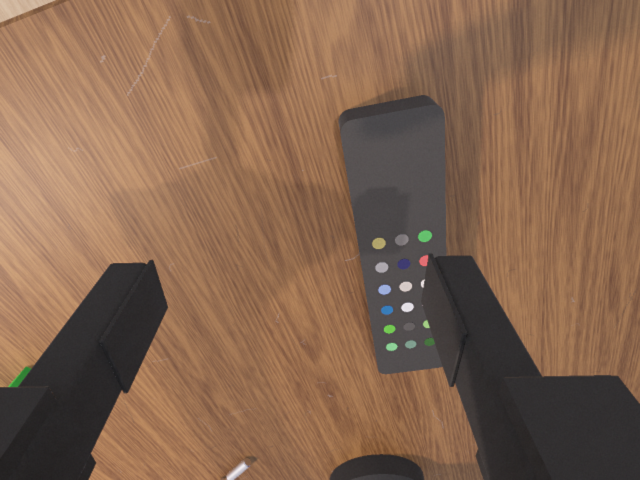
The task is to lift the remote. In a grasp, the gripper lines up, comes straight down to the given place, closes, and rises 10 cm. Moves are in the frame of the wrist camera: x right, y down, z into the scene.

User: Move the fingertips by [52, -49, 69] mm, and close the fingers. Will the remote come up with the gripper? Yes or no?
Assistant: Yes

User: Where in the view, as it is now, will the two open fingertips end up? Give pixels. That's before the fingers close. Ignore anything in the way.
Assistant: [321, 171] and [490, 167]

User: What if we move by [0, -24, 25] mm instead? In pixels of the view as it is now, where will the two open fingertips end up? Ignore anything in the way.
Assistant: [187, 214] and [407, 208]

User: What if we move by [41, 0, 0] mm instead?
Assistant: [286, 284] and [550, 278]

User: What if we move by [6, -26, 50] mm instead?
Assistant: [219, 214] and [407, 209]

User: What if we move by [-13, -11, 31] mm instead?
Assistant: [161, 248] and [371, 243]
